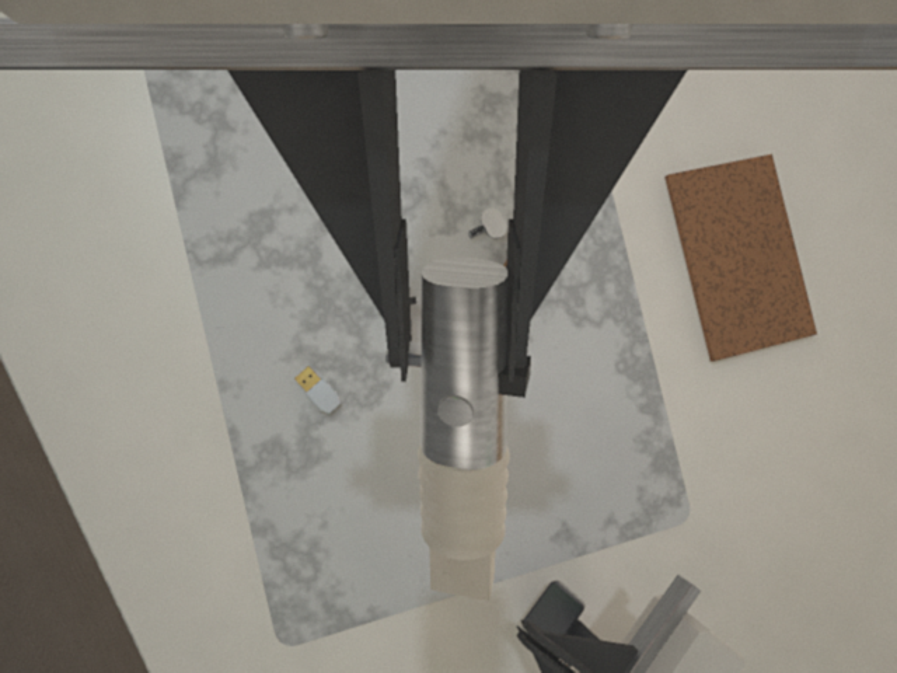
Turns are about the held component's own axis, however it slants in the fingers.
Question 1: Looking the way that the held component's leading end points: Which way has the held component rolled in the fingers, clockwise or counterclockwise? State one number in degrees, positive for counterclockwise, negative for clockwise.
-13
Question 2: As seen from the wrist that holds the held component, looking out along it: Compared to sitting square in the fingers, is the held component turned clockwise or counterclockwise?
Clockwise
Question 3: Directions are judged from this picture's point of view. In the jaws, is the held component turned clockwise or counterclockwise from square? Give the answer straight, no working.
Clockwise
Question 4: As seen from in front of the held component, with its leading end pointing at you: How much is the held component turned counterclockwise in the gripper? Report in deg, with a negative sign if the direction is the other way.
13
